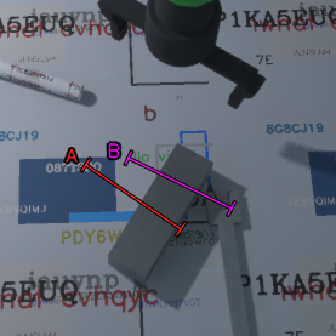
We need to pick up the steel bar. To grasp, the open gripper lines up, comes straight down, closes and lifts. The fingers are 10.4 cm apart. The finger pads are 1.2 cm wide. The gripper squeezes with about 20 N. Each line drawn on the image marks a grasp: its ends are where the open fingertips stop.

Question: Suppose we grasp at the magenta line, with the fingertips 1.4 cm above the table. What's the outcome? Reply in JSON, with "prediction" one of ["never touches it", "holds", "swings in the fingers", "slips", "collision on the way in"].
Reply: {"prediction": "swings in the fingers"}
